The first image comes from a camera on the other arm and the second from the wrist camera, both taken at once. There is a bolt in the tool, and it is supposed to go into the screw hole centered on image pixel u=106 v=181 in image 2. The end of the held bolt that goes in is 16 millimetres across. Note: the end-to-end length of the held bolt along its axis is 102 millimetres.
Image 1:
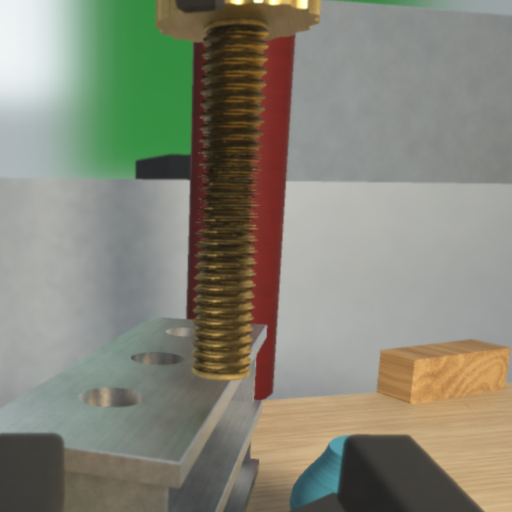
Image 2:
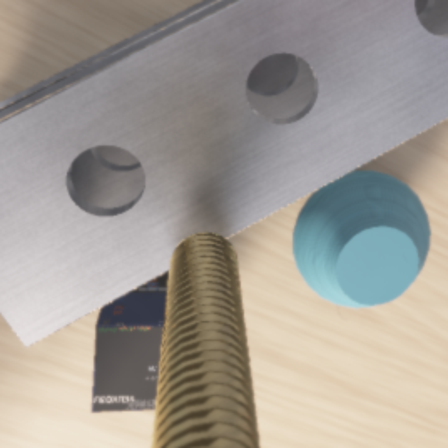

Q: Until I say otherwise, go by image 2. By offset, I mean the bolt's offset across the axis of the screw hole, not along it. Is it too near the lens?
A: No
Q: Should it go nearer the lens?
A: Yes
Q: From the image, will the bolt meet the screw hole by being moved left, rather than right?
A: Yes
